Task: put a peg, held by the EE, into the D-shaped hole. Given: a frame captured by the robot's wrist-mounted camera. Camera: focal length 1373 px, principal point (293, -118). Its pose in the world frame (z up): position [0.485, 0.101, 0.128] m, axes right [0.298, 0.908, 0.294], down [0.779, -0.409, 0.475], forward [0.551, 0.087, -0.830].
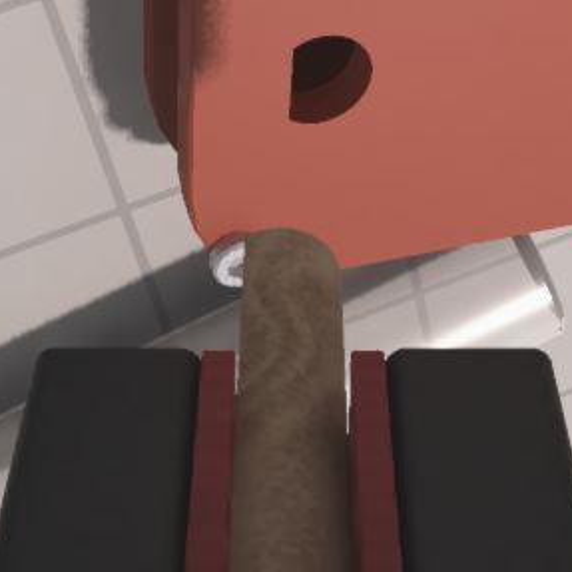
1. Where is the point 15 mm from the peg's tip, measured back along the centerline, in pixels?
(278, 409)
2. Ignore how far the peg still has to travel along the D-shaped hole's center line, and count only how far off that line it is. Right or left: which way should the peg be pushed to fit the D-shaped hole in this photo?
It should be pushed to the right.
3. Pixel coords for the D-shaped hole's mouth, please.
(321, 80)
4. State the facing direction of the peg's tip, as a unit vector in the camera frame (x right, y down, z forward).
[0.00, -0.42, 0.91]
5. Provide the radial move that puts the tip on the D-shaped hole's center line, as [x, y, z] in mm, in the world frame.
[2.0, 11.0, 0.0]
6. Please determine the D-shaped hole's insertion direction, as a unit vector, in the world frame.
[0.00, 0.00, -1.00]
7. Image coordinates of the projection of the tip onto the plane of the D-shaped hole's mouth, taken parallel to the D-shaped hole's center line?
(215, 112)
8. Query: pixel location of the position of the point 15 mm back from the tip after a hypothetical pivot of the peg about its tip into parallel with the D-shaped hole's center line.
(335, 413)
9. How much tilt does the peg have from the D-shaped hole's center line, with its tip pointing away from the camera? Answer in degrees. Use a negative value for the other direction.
10
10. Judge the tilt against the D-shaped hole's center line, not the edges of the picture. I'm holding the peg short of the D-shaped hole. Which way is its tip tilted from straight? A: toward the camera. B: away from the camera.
B
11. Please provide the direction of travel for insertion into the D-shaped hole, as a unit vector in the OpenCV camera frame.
[-0.29, -0.47, 0.83]
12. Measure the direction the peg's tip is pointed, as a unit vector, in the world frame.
[0.17, 0.25, -0.95]
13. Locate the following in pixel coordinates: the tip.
(280, 274)
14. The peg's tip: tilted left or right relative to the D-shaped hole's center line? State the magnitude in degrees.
14° right
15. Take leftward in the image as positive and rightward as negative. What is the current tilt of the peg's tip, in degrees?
-14°
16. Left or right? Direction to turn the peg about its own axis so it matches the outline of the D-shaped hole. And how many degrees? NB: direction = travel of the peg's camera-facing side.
2° right
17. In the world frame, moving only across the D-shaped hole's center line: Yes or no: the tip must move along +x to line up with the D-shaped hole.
Yes
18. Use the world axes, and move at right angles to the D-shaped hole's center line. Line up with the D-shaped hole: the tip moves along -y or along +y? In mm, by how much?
11 mm +y
